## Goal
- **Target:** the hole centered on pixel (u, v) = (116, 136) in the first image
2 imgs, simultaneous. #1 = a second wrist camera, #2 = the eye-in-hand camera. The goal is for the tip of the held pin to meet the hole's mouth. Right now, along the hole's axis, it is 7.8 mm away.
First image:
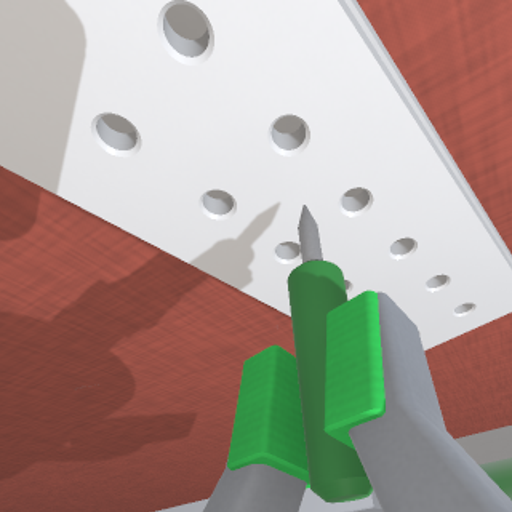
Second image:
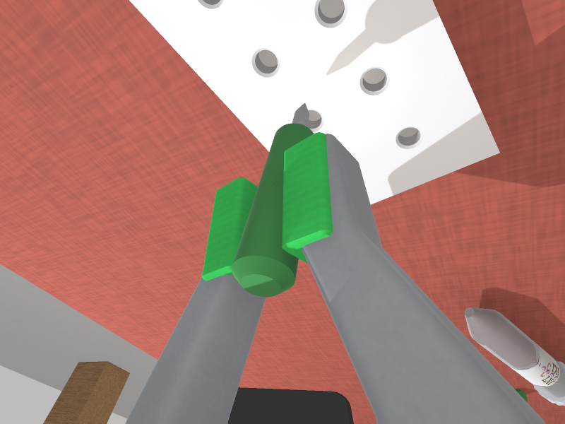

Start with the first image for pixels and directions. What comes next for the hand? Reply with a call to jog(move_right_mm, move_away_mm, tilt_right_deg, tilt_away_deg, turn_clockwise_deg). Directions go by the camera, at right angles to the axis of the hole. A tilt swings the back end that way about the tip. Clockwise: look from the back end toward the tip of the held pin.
jog(-34.8, -5.1, 0, 0, 0)
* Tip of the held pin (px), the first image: (304, 205)
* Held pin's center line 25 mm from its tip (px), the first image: (319, 305)
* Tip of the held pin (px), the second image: (304, 104)
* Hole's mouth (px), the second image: (409, 138)
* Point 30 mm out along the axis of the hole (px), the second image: (421, 204)
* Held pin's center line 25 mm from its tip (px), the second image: (291, 156)
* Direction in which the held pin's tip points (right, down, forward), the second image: [0.16, -0.71, 0.69]
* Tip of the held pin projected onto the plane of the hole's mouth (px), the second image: (307, 91)
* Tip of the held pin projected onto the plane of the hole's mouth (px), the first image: (300, 179)
